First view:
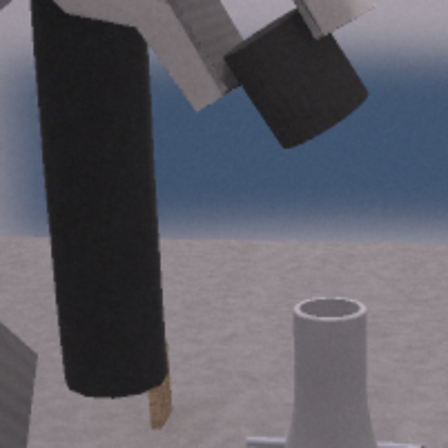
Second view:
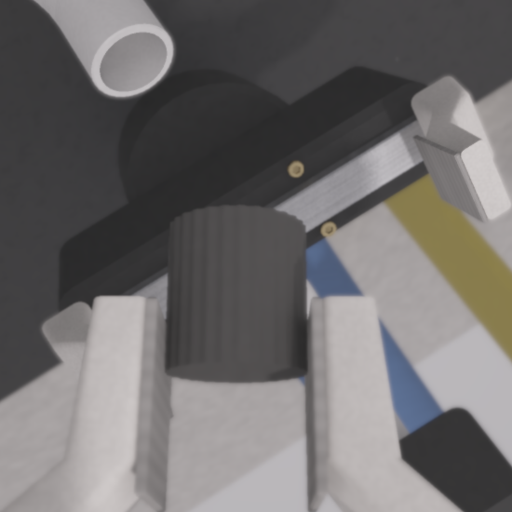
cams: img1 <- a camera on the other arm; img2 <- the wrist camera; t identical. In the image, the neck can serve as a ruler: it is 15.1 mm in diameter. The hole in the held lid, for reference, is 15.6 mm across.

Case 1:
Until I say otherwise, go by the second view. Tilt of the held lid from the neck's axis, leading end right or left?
Right
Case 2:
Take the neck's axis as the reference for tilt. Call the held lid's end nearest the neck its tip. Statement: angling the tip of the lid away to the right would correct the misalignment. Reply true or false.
false
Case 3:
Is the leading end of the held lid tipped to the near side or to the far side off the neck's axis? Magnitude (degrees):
Near side, 7.1°
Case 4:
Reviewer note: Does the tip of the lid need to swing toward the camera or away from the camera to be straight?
The tip needs to swing 7.1° away from the camera.
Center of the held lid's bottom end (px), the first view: (325, 119)
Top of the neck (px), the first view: (330, 307)
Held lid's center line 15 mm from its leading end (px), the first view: (284, 55)
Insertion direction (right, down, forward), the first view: [-0.02, 0.97, 0.26]
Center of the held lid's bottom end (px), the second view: (237, 229)
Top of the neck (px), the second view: (133, 62)
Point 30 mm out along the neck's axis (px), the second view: (216, 185)
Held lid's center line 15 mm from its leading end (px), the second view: (236, 329)
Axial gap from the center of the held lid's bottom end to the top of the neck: 38.6 mm
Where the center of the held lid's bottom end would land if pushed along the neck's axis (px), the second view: (129, 65)
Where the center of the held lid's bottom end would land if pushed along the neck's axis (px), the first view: (325, 307)
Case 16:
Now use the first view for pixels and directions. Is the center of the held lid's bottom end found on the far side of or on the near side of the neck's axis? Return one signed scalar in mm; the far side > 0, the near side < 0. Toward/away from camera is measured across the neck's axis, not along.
0.1
